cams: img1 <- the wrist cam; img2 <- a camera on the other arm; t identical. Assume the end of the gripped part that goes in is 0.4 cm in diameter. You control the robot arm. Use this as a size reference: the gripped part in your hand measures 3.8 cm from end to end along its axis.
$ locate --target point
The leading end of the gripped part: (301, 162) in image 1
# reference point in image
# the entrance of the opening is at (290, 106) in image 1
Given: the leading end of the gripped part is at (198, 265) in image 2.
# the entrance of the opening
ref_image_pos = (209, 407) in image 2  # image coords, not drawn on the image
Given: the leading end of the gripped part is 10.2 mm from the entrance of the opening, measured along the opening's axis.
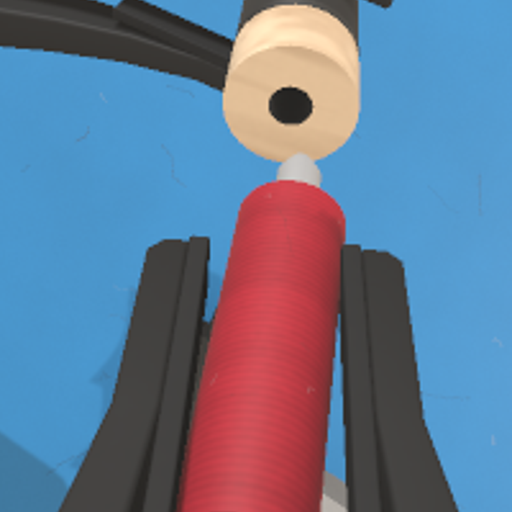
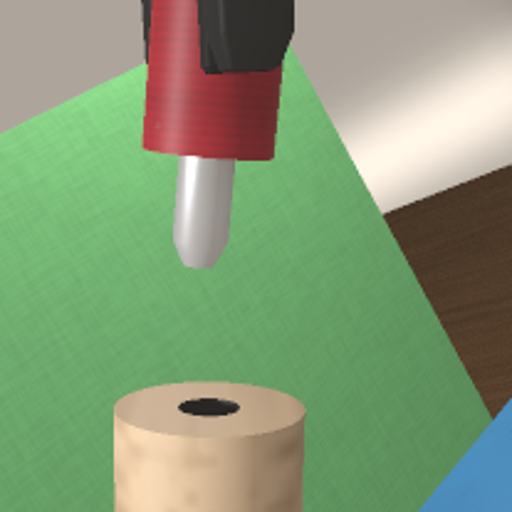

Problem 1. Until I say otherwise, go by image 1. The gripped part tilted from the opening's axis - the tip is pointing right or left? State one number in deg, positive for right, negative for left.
2.7

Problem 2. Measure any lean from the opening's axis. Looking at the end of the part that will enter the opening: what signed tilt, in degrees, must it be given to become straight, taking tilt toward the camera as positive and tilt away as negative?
-4.0°

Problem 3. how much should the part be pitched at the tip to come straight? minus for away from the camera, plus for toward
-4.0°

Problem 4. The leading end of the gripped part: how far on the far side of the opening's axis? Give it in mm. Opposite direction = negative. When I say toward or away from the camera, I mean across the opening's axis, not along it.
-0.5

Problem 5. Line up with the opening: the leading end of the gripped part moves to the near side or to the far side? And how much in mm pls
0.5 mm to the far side

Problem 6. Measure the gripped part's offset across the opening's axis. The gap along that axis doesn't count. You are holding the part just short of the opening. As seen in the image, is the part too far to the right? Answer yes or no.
Yes

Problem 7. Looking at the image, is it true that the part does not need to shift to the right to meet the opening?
Yes
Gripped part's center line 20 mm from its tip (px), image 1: (274, 331)
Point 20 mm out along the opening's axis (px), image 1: (277, 233)
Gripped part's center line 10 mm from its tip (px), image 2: (210, 125)
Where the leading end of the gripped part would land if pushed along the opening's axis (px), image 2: (197, 401)
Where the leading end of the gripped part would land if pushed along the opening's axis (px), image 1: (306, 103)
